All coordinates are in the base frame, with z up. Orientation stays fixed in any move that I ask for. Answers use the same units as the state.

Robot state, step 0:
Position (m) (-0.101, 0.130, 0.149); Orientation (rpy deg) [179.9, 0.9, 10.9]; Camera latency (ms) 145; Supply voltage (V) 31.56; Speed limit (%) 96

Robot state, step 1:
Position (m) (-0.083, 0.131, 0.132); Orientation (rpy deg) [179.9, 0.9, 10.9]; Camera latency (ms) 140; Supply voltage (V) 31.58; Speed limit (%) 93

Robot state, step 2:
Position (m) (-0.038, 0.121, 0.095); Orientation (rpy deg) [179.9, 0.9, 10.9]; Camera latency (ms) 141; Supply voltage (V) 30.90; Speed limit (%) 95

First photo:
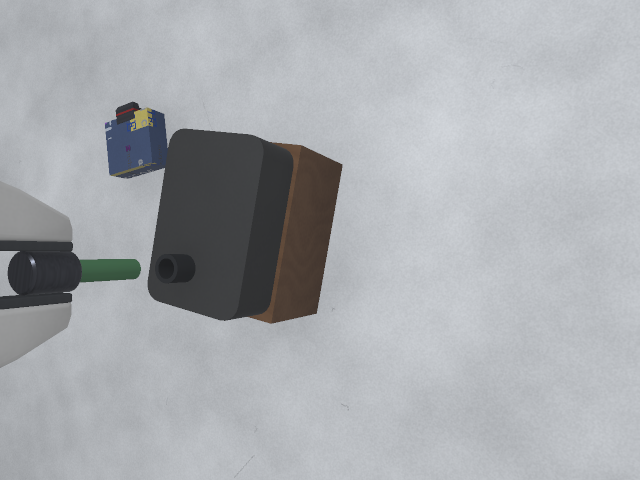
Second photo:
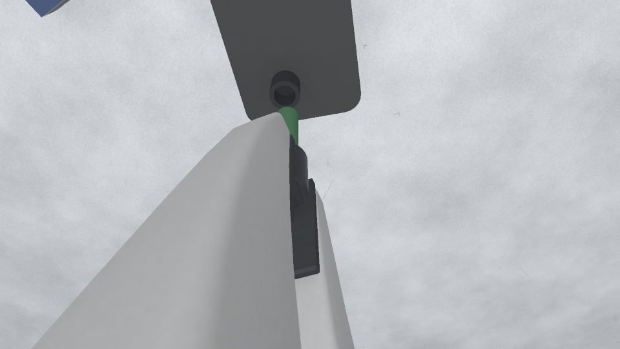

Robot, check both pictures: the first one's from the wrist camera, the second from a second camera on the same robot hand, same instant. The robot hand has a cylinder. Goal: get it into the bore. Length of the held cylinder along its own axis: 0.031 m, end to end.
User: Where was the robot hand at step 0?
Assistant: (-0.101, 0.130, 0.149)
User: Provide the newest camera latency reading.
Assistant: 141 ms
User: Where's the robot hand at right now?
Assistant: (-0.038, 0.121, 0.095)
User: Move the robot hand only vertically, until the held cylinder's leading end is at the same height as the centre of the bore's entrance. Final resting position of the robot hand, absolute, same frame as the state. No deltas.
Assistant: (-0.038, 0.121, 0.081)
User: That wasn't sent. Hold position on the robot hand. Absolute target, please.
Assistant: (-0.038, 0.121, 0.095)
